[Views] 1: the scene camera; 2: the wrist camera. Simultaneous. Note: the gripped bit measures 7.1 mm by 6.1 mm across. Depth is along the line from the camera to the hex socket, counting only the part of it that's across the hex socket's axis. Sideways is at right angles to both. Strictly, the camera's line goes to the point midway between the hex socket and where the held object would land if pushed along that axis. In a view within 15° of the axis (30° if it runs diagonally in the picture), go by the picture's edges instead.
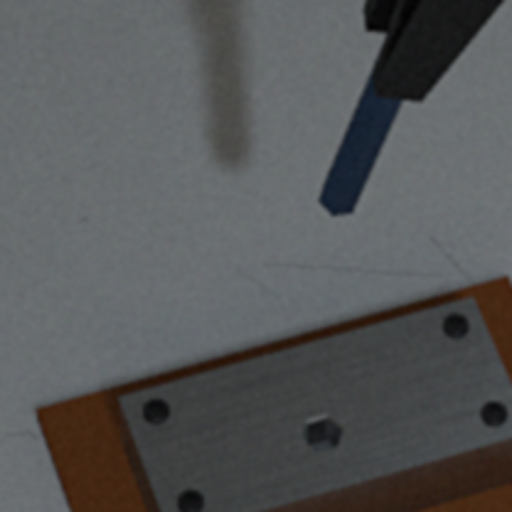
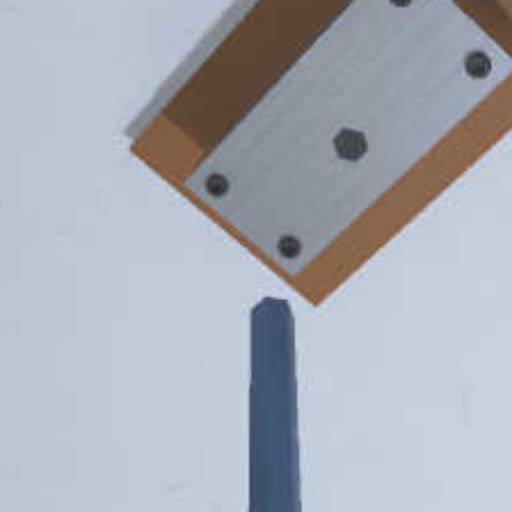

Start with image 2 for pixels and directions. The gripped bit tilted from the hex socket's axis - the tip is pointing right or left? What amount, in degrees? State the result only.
14° left

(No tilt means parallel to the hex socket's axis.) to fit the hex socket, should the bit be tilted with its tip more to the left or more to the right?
right

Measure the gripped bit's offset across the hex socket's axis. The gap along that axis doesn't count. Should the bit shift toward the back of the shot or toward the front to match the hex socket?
Toward the back

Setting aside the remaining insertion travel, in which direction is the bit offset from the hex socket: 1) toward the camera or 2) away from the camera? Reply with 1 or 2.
1

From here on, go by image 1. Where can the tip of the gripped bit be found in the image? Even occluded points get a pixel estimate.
(337, 199)

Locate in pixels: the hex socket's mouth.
(322, 433)

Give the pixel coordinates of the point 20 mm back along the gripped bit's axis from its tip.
(359, 148)

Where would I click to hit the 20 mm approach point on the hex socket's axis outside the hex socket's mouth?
(323, 375)

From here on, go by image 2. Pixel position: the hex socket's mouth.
(349, 145)

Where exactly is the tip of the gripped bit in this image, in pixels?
(272, 312)

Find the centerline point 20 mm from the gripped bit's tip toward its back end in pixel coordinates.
(273, 393)

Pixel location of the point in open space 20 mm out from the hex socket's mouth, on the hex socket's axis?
(331, 188)

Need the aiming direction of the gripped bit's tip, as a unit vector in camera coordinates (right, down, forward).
[-0.06, -0.58, 0.81]

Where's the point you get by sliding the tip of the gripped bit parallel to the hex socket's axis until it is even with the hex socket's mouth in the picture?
(351, 131)

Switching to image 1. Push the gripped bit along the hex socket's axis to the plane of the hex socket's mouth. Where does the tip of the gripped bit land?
(333, 421)
